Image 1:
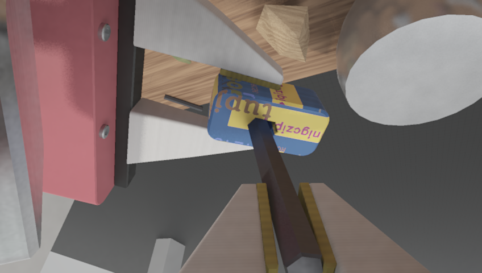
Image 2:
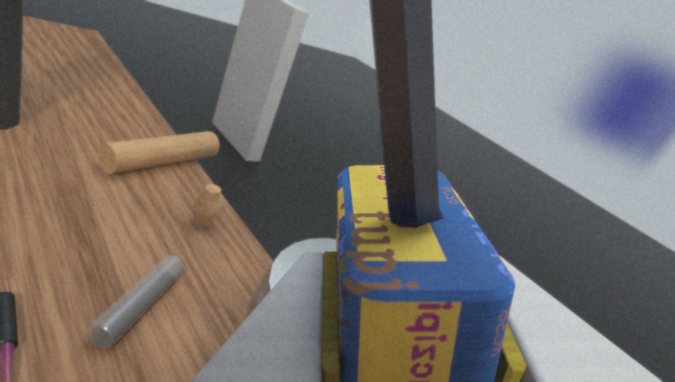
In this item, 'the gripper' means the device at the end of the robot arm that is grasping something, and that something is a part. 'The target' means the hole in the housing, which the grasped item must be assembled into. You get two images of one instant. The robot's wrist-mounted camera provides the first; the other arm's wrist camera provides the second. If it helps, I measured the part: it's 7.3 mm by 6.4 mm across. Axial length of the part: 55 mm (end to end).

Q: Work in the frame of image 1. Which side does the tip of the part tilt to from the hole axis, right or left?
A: left
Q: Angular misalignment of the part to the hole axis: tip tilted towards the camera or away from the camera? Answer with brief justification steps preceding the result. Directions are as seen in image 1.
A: Tip at x=257, y=126
50 mm back along its center line: x=297, y=246
If it were straight, that would be at x=283, y=271
The difference has a component of 19.9 px towards the camera
At about 3.19 px/mm, that's 19.9 / 3.19 = 6.2 mm
Its rear end leans asin(6.2 / 50) = 7° that way, so its tip points away from the camera
Answer: away
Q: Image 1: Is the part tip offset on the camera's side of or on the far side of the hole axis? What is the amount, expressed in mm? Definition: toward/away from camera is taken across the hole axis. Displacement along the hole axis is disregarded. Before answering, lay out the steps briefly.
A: Image 1: tip at x=257, y=126, hole at x=266, y=129
Image 2: tip at x=413, y=216, hole at x=415, y=211
Let g be the gap along the axis, d the offset away from image 1's camera, and s the offset to the right in image 1
s ≈ -2.6 mm
In image 1 it looks -1.6 mm out along the axis: 0.56 g + 0.83 d + 0.02 s = -1.6
In image 2 it looks -0.7 mm out along the axis: 0.9 g + 0.27 d + 0.34 s = -0.7
Solving: g = 1.0 mm, d = -2.5 mm
Answer: camera's side, 2.5 mm
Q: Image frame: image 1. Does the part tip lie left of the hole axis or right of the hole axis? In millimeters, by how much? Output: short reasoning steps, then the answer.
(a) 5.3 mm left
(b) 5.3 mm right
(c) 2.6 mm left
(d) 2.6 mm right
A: Tip at x=257, y=126, hole at x=266, y=129
Gap along the axis ≈ 0.9 mm
Pushed straight in, it lands at x=257, y=125
Its miss has a component of 7.8 px left
Scale that way ≈ 3.03 px/mm
Offset = 7.8 / 3.03 = 2.6 mm
Answer: c
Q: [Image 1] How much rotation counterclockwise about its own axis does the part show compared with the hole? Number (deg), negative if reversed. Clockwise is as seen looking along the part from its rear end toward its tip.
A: -1
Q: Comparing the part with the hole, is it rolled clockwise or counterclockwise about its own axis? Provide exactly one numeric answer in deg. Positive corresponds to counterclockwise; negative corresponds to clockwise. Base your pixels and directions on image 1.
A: -1
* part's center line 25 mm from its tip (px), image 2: x=400, y=18
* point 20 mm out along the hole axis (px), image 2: x=429, y=67
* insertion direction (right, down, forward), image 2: [-0.02, 0.92, 0.40]
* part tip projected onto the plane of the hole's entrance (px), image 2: x=412, y=222
